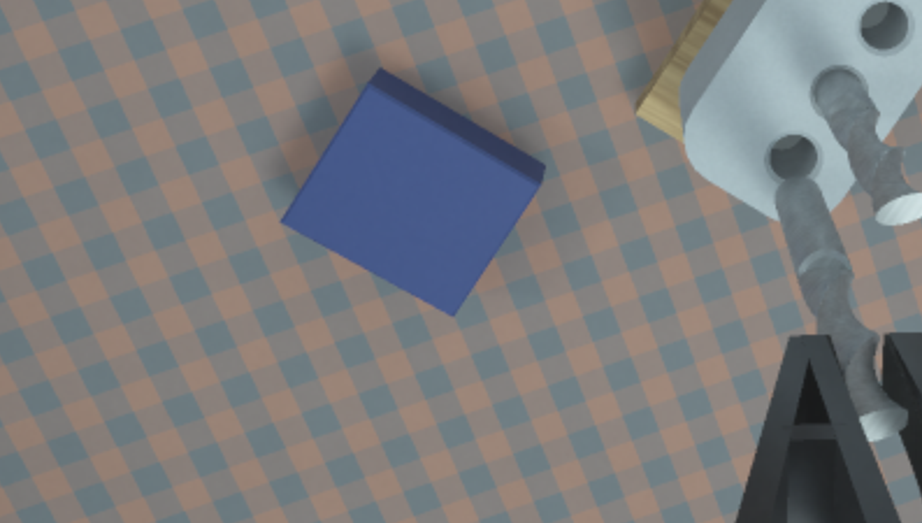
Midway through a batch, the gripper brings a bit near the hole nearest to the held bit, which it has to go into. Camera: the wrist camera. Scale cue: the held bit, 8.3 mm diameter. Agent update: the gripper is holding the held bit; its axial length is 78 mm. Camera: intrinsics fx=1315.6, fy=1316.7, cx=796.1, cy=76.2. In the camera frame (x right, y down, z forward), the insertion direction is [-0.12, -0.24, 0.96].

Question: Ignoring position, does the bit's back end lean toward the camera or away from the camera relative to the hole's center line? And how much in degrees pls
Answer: 0°

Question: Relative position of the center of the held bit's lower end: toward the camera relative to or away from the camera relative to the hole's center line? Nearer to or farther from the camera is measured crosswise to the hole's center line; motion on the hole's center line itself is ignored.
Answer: Away

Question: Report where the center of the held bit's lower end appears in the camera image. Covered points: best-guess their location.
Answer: (797, 197)

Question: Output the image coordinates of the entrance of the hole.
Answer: (794, 159)

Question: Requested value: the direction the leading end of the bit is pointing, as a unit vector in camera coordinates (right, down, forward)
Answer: [-0.12, -0.25, 0.96]

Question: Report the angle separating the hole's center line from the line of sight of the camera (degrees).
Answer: 19°

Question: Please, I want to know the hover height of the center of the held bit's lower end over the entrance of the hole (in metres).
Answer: 0.0034 m

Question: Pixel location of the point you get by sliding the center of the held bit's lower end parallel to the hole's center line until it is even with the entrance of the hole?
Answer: (795, 190)

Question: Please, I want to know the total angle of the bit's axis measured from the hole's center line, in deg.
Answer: 0°
